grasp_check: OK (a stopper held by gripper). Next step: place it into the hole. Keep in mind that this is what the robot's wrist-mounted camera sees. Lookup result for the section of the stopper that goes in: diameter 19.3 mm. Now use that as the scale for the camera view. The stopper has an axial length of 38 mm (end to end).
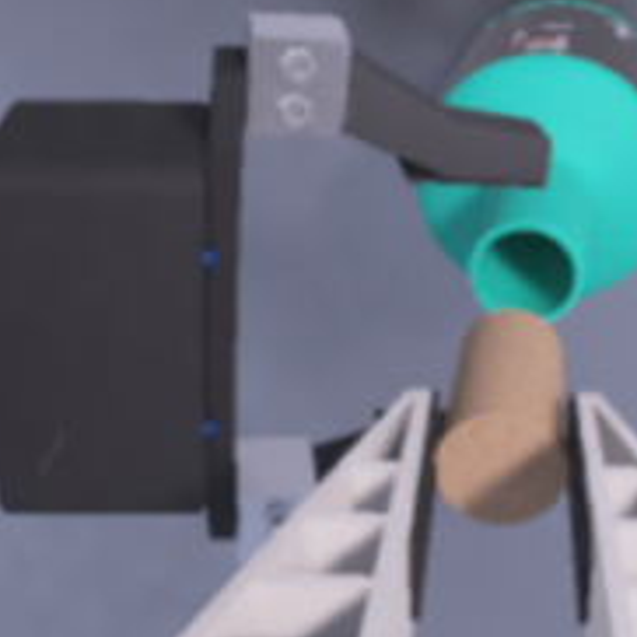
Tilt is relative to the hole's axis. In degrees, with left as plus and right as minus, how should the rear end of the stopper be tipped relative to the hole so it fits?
+3.0°

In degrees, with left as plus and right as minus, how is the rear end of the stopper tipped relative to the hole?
-3.0°

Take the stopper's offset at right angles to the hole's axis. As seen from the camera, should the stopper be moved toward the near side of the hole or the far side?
near

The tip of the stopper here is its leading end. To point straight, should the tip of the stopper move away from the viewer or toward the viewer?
toward

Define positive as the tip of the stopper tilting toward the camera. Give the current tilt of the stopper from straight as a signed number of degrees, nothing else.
-2.3
